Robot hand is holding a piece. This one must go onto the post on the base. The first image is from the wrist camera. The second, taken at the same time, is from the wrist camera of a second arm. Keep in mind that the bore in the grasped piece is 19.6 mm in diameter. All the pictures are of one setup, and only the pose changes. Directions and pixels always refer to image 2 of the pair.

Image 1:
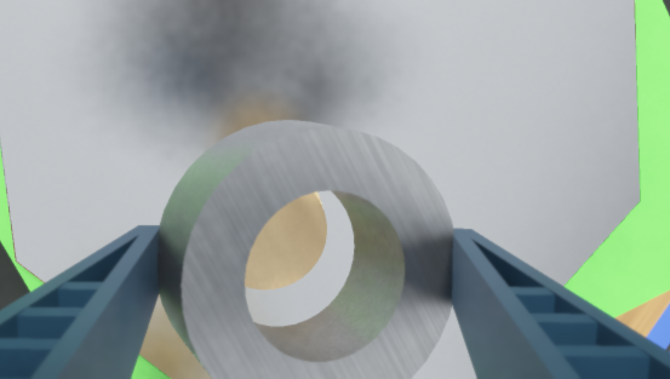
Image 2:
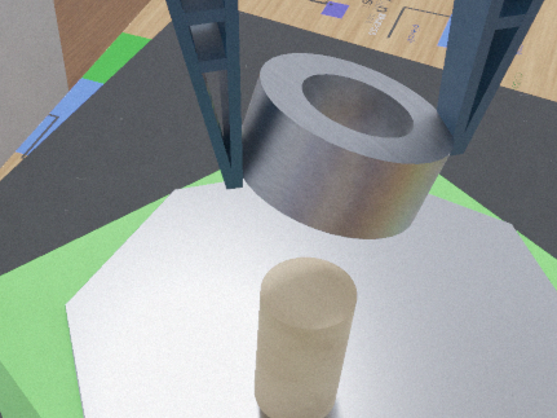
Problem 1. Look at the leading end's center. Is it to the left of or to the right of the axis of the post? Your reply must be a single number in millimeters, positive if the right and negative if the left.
0.2

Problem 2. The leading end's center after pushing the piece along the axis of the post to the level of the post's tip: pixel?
(312, 274)

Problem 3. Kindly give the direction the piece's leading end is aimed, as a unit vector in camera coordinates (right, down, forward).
[-0.27, 0.68, 0.68]

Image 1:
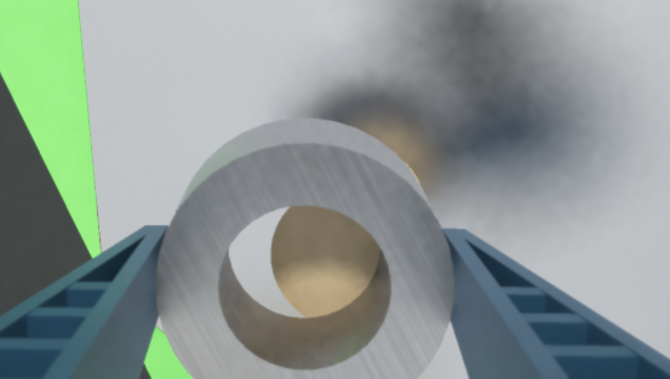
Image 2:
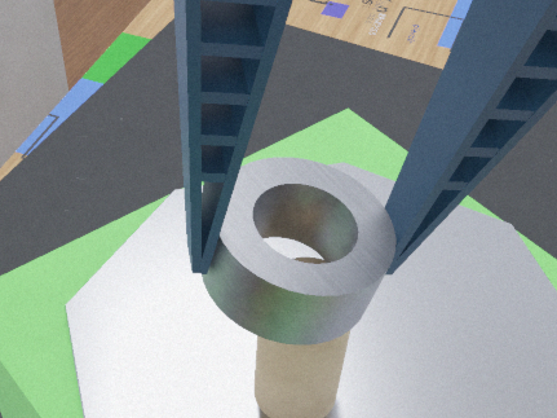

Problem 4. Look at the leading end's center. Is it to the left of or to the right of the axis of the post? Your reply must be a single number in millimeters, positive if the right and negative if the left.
-4.9

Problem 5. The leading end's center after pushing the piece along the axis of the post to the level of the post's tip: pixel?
(284, 286)

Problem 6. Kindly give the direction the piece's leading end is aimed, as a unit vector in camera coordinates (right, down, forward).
[-0.18, 0.55, 0.82]

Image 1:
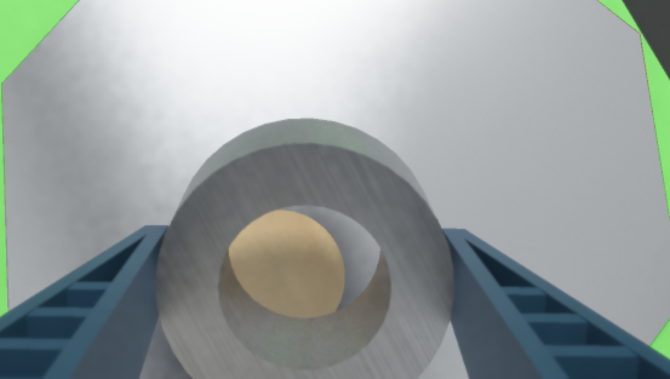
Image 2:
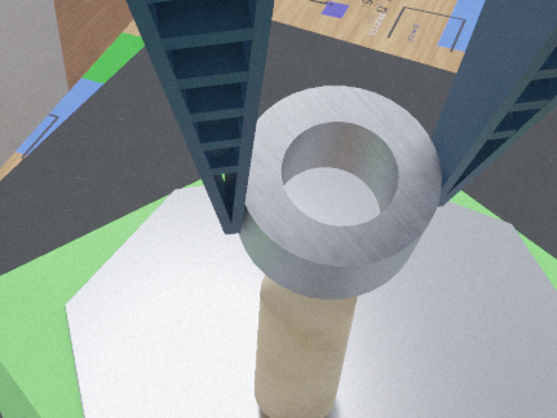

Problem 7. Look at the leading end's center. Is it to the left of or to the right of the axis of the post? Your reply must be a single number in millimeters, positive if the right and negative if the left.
1.4

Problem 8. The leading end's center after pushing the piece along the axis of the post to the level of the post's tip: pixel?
(318, 275)

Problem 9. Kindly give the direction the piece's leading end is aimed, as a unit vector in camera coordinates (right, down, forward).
[-0.01, 0.28, 0.96]
